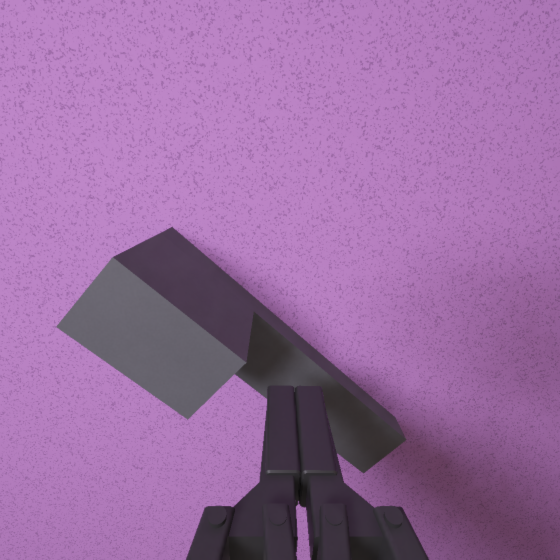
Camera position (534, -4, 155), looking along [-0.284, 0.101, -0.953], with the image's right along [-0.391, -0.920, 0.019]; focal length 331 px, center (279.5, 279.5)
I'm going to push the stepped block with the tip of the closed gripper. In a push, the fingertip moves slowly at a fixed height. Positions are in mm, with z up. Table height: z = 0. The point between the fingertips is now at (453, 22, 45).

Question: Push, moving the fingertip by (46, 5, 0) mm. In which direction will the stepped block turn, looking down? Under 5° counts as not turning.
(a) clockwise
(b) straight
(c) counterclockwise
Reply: c

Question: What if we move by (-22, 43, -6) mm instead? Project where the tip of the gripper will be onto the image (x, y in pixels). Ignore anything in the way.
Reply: (220, 464)

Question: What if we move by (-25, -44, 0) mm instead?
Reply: (417, 413)
